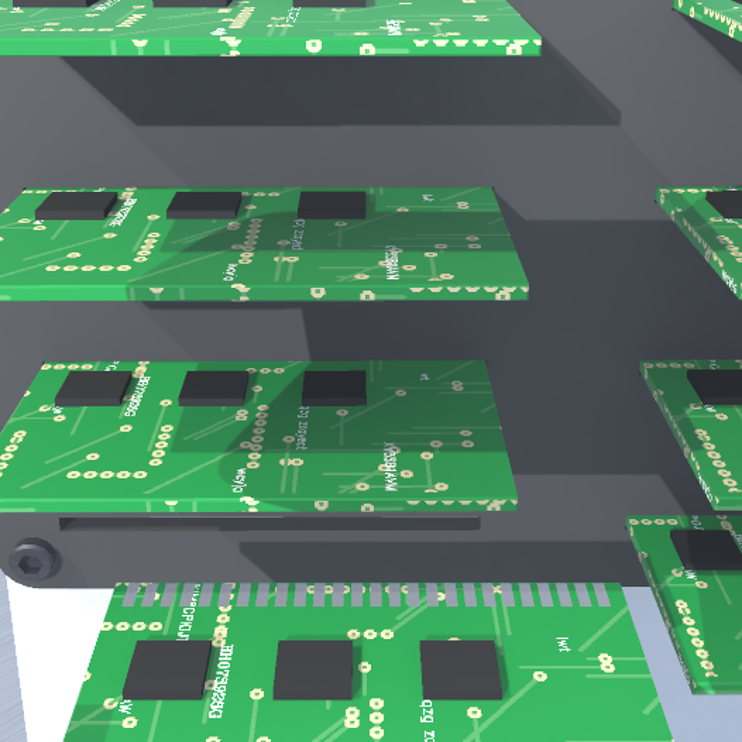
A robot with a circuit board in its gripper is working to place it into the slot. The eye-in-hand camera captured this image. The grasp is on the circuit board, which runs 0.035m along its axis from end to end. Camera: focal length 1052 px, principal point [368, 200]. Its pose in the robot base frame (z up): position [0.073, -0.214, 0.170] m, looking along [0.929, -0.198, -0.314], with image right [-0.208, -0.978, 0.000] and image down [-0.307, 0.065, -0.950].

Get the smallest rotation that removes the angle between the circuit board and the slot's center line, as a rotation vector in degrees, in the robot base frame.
[0, 1, 0]
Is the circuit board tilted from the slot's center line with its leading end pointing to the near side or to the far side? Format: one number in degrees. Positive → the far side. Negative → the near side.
-1
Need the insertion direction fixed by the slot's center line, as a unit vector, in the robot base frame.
[0.98, -0.20, 0.00]
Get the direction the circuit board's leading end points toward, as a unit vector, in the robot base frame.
[0.98, -0.21, 0.01]
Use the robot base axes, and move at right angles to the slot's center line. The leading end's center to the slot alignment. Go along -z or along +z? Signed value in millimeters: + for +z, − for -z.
-7
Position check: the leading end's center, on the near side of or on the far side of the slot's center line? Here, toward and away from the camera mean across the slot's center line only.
near side
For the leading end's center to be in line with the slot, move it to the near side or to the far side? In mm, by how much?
8 mm to the far side
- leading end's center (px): [368, 587]
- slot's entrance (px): [270, 523]
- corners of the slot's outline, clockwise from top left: [60, 517], [479, 516], [478, 530], [62, 531]
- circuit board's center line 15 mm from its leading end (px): [368, 693]
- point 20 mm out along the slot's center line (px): [255, 631]
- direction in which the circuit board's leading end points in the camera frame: [0.00, -0.33, 0.95]
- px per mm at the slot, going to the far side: 6.5
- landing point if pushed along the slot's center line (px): [367, 474]
